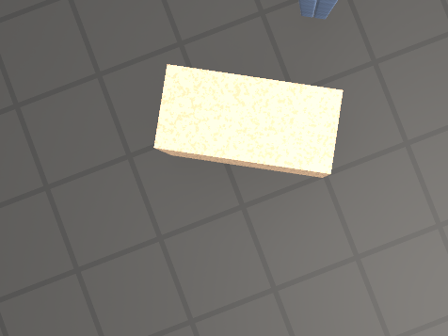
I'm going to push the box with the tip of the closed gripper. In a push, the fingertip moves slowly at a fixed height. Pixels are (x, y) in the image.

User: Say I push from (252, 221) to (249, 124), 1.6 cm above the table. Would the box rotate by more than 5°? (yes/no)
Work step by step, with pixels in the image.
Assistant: In the image, it goes mostly up.
The center of mass is at (250, 125).
The push's line passes through the center of mass.
Pushing up, through the center of mass, slides it with almost no turn.
Answer: no
